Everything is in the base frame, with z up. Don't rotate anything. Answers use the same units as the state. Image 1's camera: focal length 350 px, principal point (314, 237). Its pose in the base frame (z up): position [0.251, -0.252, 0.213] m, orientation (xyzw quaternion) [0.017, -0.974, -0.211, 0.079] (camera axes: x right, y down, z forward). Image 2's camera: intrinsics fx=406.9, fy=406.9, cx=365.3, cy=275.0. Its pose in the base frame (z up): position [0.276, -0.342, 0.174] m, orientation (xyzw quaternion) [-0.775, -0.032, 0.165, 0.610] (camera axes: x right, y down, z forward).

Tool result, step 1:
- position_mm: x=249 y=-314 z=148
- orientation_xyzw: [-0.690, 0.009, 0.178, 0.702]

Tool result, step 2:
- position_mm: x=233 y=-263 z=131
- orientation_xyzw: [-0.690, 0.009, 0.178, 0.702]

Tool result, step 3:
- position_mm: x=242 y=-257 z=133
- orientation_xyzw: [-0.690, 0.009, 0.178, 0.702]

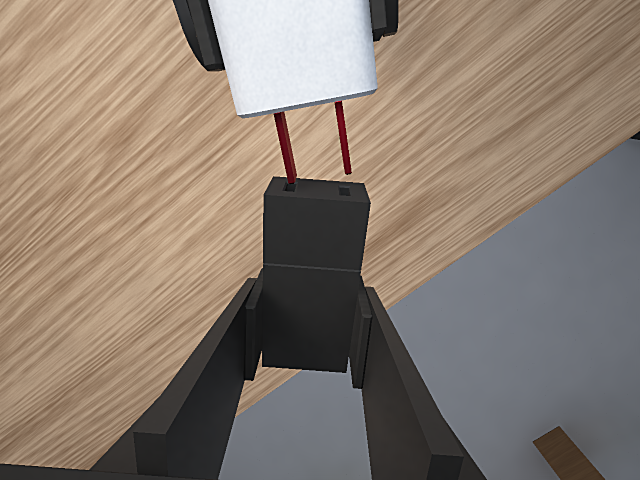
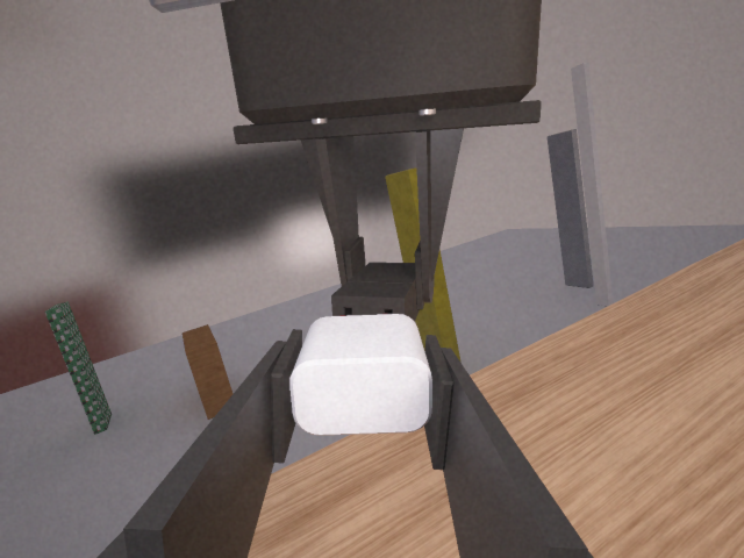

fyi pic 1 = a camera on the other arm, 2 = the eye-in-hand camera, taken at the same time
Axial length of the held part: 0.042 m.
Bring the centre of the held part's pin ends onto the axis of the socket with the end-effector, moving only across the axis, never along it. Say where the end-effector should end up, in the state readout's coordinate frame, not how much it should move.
x=242 y=-257 z=133
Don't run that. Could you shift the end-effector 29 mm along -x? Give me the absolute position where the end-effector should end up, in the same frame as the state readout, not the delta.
x=213 y=-257 z=133
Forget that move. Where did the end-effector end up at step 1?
x=249 y=-314 z=148
